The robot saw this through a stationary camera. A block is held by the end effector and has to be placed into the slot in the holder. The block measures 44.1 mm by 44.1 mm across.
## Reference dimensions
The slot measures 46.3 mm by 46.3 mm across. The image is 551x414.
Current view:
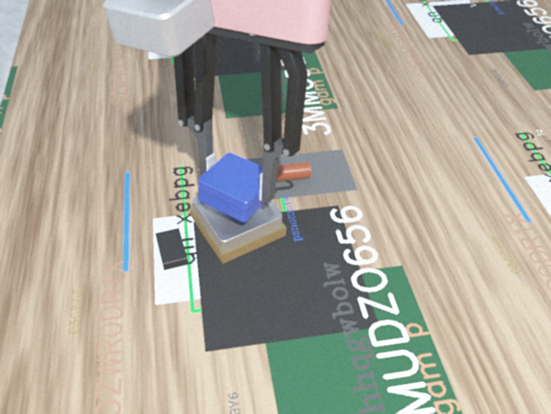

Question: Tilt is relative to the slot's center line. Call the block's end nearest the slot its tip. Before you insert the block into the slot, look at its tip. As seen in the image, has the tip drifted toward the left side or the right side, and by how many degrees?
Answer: The left side, 7 degrees
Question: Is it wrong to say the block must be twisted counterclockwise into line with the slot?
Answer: Yes
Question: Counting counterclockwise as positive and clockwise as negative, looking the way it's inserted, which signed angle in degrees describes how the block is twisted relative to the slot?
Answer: 30°
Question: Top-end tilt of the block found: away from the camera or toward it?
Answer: The top end is tilted 3° away from the camera.
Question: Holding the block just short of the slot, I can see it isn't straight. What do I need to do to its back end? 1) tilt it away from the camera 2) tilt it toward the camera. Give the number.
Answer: 2
